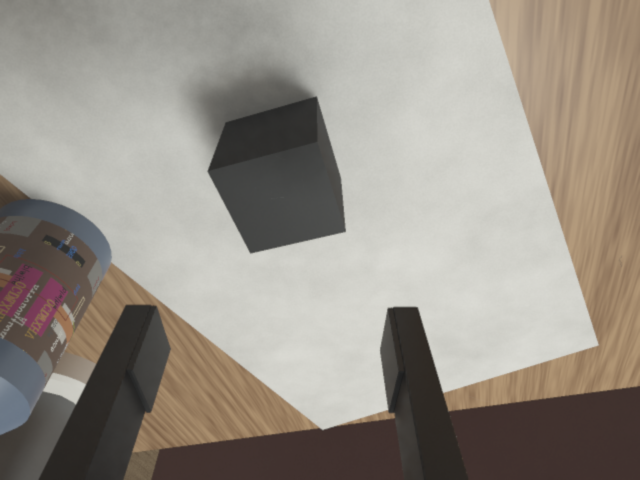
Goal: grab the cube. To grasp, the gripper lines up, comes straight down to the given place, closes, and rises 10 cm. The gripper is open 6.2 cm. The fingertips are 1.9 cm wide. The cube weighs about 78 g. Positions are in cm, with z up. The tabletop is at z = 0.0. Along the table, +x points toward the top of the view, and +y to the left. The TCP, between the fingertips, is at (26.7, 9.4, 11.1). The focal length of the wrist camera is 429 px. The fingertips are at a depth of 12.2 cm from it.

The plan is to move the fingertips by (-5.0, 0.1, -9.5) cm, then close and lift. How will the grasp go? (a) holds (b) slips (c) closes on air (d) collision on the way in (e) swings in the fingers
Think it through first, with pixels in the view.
Open fingertips: (232, 243) and (349, 245)
Their height above the table: 1.6 cm
Way in: clear.
Between the pads: nothing. They close 0.9 cm to the side of it.
Answer: c

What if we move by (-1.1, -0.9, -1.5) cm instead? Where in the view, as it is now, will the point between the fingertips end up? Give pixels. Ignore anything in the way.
(307, 312)

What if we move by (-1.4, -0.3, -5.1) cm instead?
(294, 247)

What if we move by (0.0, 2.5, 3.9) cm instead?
(145, 472)

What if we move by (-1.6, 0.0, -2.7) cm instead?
(282, 296)
